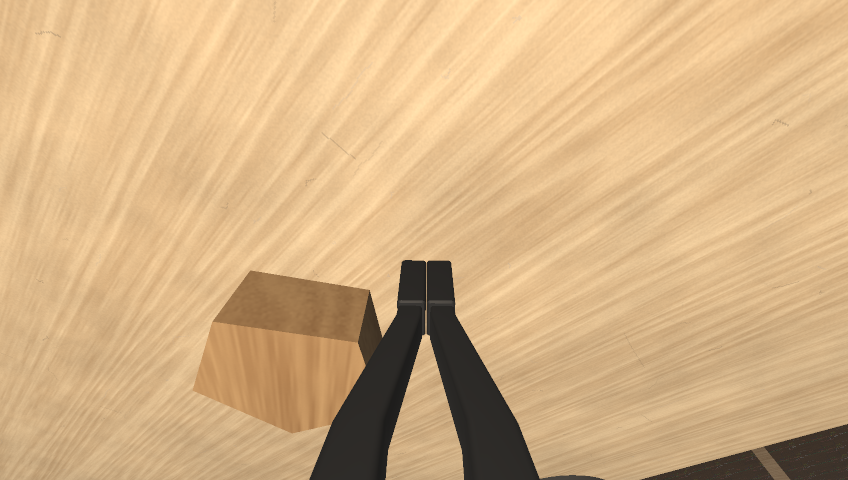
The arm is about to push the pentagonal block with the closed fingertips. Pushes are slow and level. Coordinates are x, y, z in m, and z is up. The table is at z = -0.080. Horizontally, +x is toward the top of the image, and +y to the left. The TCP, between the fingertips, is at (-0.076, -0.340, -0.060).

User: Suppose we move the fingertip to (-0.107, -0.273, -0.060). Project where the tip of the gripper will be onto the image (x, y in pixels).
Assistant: (252, 336)

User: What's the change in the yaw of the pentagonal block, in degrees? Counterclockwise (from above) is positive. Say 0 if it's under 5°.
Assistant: 20
